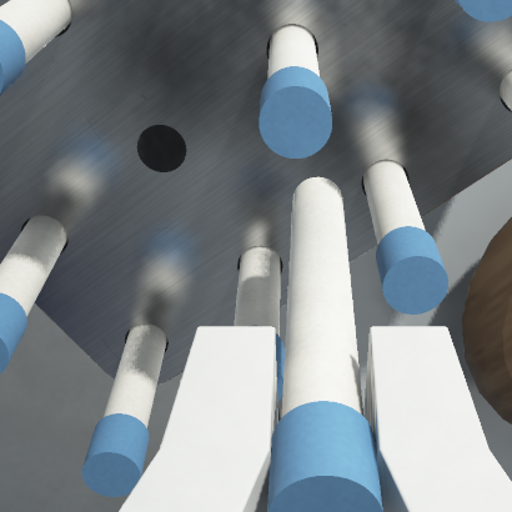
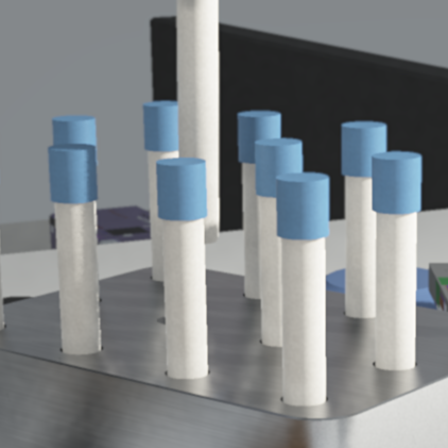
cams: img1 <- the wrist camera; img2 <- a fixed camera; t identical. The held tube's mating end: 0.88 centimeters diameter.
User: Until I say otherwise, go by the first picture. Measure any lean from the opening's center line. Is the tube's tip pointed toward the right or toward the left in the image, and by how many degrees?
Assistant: Toward the right, 2°
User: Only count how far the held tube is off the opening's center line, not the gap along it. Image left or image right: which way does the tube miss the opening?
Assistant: Image right
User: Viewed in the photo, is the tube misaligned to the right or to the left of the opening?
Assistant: Right
